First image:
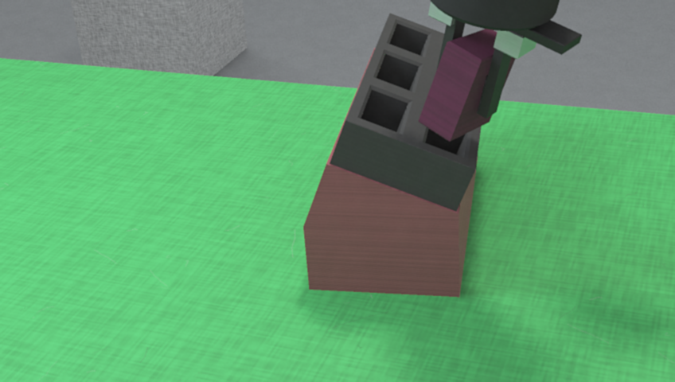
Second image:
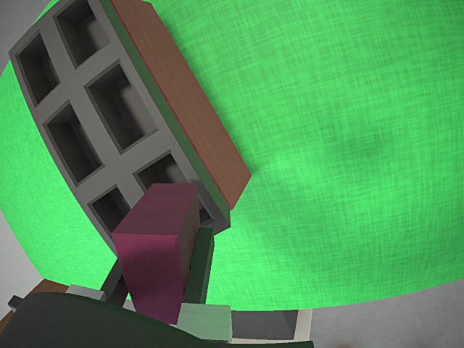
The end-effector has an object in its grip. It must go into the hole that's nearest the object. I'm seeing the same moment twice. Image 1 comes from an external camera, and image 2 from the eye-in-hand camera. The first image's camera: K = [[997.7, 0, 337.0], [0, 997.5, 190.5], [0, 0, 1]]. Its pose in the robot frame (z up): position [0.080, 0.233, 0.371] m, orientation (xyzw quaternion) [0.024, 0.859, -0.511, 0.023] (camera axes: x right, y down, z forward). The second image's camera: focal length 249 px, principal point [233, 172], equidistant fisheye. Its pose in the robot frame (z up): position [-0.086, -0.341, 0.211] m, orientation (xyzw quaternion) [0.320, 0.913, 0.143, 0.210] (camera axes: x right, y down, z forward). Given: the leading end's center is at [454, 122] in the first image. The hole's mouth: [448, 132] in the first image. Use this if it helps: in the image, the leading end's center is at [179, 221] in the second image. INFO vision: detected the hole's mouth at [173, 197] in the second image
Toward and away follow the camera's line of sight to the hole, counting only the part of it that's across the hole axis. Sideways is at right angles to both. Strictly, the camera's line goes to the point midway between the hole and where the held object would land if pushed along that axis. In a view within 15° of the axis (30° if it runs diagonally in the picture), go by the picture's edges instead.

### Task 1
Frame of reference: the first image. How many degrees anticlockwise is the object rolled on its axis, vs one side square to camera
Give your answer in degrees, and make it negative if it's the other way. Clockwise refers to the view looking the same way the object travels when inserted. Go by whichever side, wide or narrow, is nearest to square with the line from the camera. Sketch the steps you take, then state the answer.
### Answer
Across its leading end, its midline runs from [439, 113] to [468, 132]
Square to the camera, that would run from [437, 116] to [471, 129]
So it's rolled about 24° clockwise
Answer: -24

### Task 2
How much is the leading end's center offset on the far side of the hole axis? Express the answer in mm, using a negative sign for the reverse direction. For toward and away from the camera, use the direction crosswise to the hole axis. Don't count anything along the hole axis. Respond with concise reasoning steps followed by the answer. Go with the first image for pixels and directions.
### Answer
The first image: leading end at [454, 122], hole at [448, 132]
The second image: leading end at [179, 221], hole at [173, 197]
Let g be the gap along the axis, d the offset away from the first image's camera, and s the offset to the right in the first image
s ≈ 0.6 mm
In the first image it looks 6.6 mm out along the axis: 0.9 g + 0.43 d = 6.6
In the second image it looks 9.6 mm across the axis (right is positive): -0.84 d + 0.55 s = 9.6
Solving: g = 12.6 mm, d = -11.0 mm
Answer: -11.0

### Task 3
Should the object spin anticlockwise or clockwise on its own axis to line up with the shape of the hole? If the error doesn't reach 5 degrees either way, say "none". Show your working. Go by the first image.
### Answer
Across its leading end, its midline runs from [439, 113] to [468, 132]
Matched to the hole, that would run from [436, 117] to [471, 128]
So it's rolled about 28° clockwise
Answer: Anticlockwise

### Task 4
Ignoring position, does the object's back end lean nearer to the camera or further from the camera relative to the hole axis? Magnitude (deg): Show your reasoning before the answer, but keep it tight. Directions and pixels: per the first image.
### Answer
If it were straight, the object would be seen about 65° from end-on
It's seen about 63° from end-on
Its back end leans 65 - 63 = 2° nearer to the camera, so its leading end points further from the camera
Answer: 2 degrees nearer

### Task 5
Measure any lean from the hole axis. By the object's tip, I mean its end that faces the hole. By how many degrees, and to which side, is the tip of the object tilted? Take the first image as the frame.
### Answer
2° to the right

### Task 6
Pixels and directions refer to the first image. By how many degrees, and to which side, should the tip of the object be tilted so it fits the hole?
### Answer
2° to the left

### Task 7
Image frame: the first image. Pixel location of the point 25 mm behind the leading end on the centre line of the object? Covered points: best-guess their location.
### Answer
[467, 88]

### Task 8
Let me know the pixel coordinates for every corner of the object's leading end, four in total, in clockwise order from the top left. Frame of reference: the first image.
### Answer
[419, 122], [458, 105], [486, 123], [449, 141]

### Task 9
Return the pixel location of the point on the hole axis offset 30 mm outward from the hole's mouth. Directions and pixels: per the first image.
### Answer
[466, 91]

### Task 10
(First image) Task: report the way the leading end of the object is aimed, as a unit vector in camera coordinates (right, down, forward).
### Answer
[-0.26, 0.80, 0.54]

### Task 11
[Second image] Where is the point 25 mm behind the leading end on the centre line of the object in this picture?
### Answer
[170, 244]

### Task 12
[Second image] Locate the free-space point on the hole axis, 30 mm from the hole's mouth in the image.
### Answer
[161, 217]

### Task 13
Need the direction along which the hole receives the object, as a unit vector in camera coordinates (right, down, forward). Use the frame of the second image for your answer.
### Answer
[-0.03, -0.23, 0.97]

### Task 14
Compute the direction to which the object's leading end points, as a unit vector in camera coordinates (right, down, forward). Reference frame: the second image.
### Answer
[-0.02, -0.28, 0.96]

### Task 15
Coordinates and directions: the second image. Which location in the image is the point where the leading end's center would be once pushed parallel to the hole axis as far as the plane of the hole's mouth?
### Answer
[182, 212]

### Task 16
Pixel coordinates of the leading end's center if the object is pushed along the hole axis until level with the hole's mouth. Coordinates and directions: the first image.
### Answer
[446, 139]

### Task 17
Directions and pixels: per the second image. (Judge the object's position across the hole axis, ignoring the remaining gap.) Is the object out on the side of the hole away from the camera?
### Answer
Yes

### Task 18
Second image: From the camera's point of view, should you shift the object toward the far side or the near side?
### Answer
The near side
